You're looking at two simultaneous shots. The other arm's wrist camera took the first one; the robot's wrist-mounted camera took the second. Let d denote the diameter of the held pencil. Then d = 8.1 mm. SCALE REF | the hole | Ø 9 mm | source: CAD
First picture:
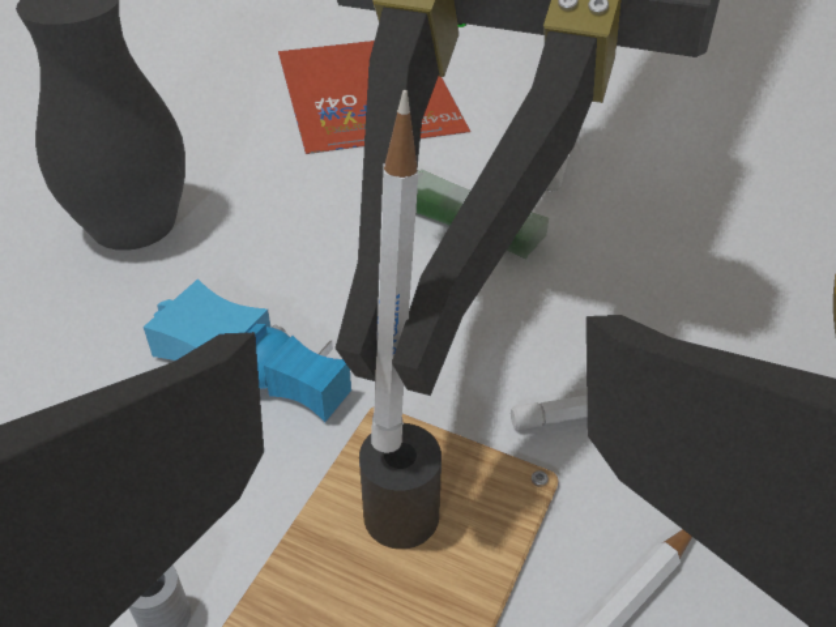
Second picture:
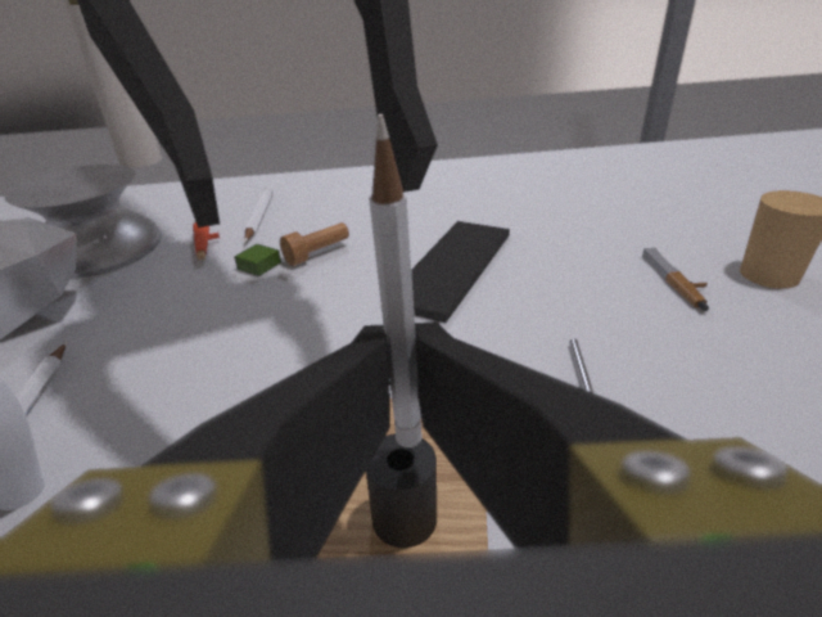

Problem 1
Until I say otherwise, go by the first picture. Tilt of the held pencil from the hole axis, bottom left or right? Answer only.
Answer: Left

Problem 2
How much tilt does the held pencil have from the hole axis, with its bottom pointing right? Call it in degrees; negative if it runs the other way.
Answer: -3.5

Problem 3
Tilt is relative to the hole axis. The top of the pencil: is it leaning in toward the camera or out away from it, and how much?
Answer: Out away from the camera, 5.4 degrees

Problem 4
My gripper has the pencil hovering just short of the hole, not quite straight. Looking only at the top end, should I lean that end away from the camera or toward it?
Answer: Toward the camera.

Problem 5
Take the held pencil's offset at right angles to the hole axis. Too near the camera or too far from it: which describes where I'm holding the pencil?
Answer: Too near the camera.

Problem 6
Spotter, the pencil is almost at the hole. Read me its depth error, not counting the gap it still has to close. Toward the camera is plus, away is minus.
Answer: +1.0 mm
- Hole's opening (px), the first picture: [400, 455]
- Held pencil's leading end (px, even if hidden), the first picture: [386, 443]
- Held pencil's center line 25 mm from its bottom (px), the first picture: [389, 375]
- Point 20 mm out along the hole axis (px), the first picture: [399, 409]
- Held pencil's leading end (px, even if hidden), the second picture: [409, 438]
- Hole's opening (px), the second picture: [400, 459]
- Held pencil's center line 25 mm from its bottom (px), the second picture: [404, 384]
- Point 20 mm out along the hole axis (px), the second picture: [397, 413]
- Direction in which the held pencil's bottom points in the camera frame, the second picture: [0.07, 0.76, 0.65]
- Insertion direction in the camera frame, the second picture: [0.05, 0.83, 0.56]
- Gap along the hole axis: 6.9 mm
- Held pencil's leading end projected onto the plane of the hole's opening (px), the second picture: [409, 453]
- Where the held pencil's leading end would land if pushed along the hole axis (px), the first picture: [386, 458]
